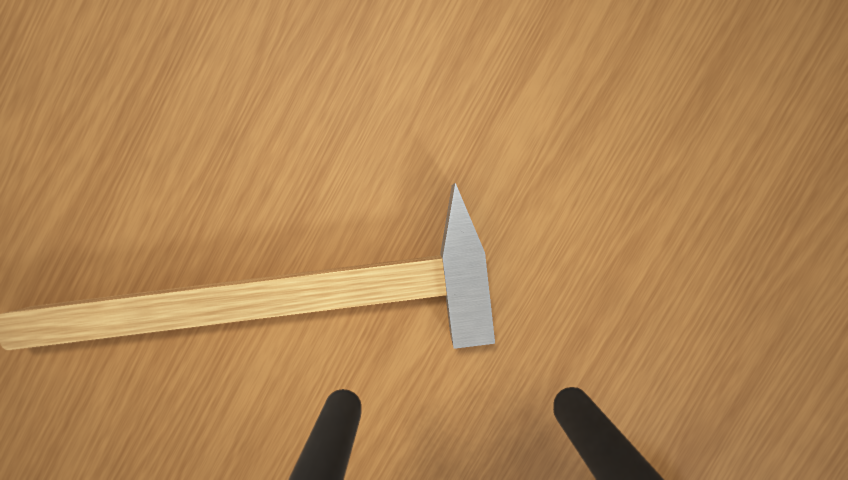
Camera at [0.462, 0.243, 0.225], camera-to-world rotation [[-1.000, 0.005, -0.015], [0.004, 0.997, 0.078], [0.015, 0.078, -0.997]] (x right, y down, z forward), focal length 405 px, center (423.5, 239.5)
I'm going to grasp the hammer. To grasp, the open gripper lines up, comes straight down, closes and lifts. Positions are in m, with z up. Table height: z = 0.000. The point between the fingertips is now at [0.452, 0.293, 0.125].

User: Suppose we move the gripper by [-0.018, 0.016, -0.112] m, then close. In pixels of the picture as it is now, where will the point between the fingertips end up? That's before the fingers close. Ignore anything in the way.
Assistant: [470, 333]

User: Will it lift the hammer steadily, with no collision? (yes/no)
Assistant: yes

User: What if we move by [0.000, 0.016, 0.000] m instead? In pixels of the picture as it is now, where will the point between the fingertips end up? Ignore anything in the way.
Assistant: [457, 467]

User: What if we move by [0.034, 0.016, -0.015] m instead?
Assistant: [336, 437]

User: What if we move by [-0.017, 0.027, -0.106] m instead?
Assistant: [469, 358]

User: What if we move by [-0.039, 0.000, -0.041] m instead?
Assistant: [555, 350]
